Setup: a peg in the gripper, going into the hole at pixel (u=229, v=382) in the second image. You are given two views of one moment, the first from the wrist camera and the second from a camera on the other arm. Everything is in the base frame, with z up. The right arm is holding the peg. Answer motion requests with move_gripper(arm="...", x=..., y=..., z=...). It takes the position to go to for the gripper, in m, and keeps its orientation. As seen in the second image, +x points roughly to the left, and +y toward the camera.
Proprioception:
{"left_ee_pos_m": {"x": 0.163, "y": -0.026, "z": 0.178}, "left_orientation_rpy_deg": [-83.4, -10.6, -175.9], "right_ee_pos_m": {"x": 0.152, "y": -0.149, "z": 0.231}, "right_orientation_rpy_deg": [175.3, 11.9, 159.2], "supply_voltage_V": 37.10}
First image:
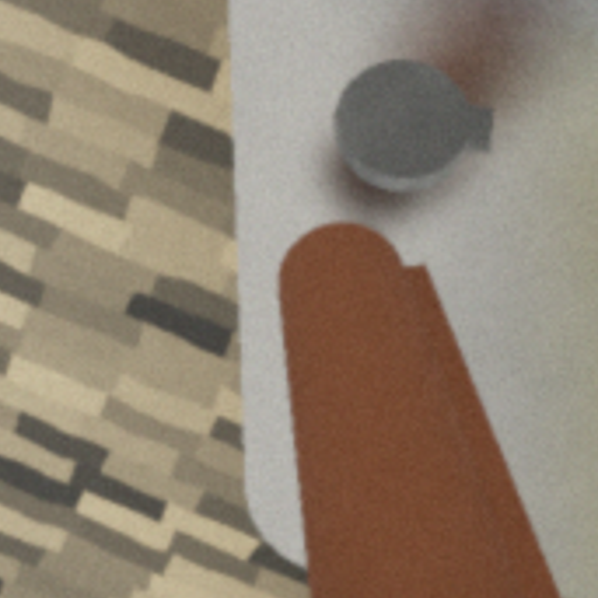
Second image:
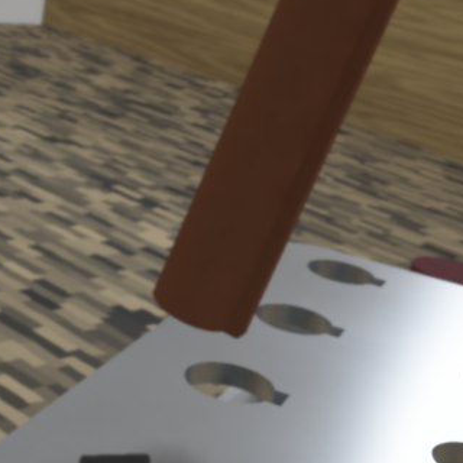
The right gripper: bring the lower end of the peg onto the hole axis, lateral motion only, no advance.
move_gripper(arm="right", x=0.141, y=-0.161, z=0.231)
